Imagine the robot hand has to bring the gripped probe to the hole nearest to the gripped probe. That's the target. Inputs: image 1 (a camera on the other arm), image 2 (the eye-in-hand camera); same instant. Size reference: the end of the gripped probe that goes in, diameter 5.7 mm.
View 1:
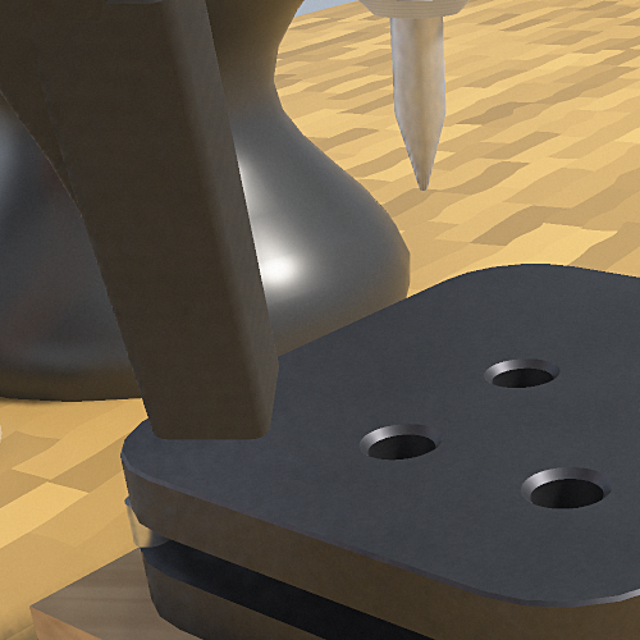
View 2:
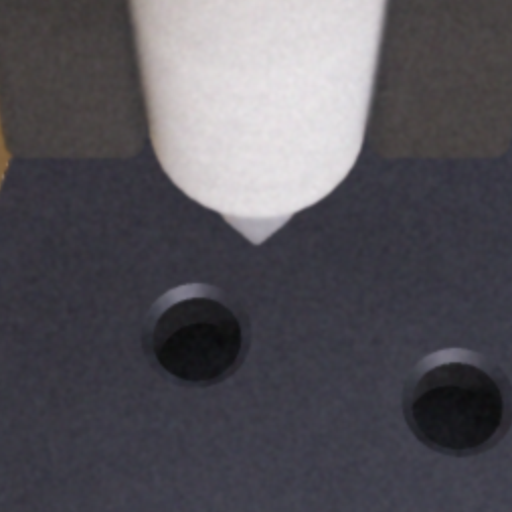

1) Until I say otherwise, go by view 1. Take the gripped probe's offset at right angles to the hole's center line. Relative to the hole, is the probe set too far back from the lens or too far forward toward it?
Too far back from the lens, 4 mm.

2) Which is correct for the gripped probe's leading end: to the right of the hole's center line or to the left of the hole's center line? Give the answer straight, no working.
right

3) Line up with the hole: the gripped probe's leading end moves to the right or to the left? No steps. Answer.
left

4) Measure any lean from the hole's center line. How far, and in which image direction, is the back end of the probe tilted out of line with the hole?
3° to the right
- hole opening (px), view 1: (400, 441)
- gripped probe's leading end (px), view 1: (423, 189)
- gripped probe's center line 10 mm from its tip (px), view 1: (419, 99)
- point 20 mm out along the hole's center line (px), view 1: (383, 283)
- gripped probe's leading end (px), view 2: (256, 238)
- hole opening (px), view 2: (196, 335)
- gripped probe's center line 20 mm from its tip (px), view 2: (256, 125)
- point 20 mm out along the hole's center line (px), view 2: (182, 248)
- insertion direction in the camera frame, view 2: [0.02, 0.41, 0.91]
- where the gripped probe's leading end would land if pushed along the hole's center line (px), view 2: (263, 368)
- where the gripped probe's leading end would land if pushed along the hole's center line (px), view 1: (446, 423)
